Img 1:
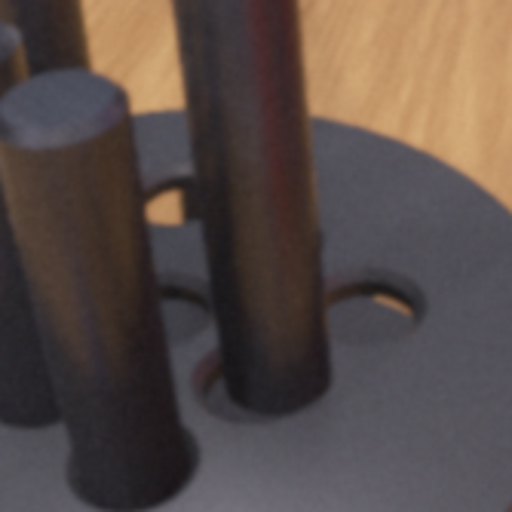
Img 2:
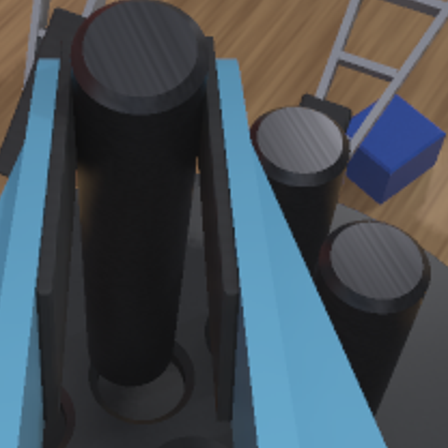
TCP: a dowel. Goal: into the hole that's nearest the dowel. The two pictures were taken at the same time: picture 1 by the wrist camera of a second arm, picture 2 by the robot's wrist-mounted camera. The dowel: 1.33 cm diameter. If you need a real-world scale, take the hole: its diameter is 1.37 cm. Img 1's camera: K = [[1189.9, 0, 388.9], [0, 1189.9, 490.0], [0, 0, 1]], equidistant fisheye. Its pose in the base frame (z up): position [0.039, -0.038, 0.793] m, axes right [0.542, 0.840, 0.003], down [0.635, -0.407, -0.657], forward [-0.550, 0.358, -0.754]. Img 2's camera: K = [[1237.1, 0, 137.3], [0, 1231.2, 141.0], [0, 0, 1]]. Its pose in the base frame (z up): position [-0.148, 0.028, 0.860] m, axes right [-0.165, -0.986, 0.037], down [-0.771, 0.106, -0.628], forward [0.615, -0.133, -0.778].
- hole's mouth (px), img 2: [141, 375]
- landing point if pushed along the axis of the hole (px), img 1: [280, 396]
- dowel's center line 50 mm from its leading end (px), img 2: [135, 208]
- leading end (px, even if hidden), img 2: [130, 347]

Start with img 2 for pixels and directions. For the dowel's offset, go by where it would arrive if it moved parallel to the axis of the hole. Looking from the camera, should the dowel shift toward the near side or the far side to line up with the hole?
Near side
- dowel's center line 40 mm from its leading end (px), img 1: [243, 78]
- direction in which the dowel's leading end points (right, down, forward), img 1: [0.05, 0.77, 0.63]
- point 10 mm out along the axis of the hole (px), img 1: [249, 317]
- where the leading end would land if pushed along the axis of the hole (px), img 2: [130, 351]
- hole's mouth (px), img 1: [255, 378]

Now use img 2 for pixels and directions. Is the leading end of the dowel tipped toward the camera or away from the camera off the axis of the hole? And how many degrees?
away, 10.3°

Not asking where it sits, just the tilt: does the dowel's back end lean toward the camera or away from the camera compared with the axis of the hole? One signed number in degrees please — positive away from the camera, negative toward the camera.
-10.3
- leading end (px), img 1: [279, 390]
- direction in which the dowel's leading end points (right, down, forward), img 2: [-0.02, 0.48, 0.88]
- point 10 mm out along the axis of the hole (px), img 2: [144, 343]
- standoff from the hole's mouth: 1 mm
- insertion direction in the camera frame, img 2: [-0.04, 0.63, 0.78]

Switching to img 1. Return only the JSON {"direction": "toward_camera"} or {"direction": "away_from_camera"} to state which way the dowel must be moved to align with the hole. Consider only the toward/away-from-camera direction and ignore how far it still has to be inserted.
{"direction": "away_from_camera"}

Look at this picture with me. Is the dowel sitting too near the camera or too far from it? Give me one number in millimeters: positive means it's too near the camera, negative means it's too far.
+4 mm
